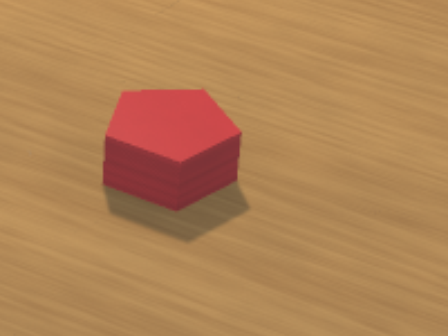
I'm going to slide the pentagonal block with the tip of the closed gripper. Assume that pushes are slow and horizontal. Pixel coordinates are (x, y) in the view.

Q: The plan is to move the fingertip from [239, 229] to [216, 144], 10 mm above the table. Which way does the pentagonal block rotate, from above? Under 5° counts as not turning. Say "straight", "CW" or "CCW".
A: CCW

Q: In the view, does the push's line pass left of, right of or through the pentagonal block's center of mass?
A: Right of it

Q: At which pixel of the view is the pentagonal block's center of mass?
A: [168, 145]

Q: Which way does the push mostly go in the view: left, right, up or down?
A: up
